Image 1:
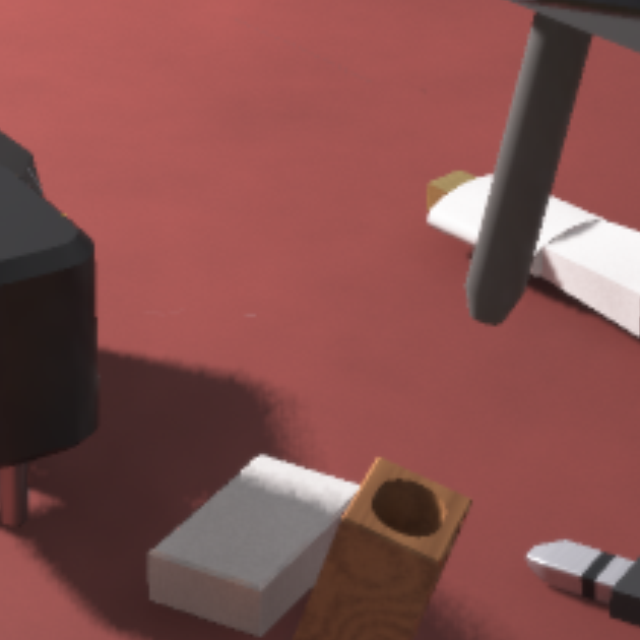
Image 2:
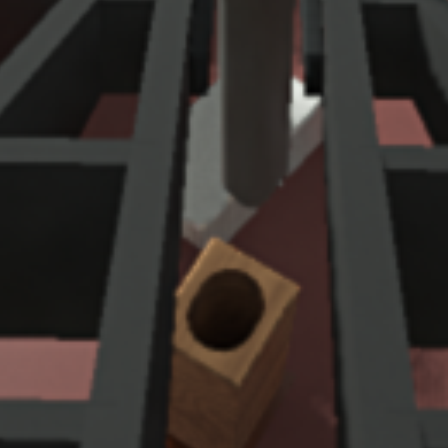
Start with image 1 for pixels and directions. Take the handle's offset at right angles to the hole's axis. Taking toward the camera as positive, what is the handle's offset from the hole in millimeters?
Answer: -6 mm
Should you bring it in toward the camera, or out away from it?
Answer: In toward the camera
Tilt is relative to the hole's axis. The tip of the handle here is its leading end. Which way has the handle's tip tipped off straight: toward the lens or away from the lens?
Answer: Toward the lens, by 10°.
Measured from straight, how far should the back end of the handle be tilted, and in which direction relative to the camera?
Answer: 10°, toward the camera
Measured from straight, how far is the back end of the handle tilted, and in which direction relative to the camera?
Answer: 10°, away from the camera
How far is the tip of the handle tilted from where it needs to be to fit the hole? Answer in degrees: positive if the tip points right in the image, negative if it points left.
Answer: +7°
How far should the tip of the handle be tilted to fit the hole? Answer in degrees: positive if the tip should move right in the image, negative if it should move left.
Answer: -7°
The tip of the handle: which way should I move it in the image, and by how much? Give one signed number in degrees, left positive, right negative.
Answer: 7°
